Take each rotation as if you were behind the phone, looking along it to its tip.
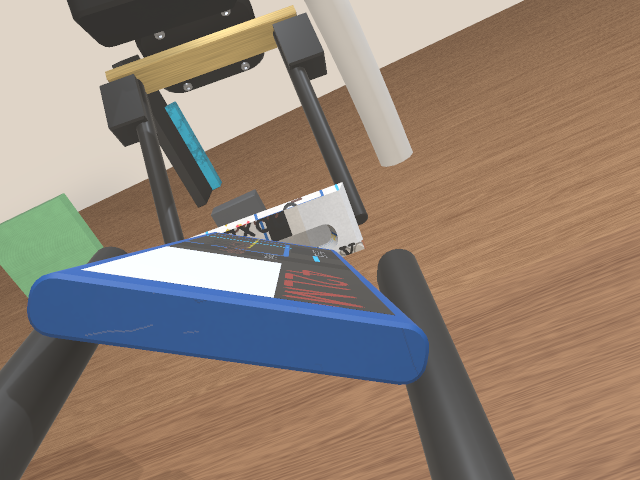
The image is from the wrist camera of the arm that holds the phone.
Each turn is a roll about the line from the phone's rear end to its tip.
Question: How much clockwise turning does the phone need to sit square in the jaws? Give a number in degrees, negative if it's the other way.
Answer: -8
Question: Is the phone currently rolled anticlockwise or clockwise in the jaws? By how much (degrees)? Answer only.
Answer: 8° clockwise
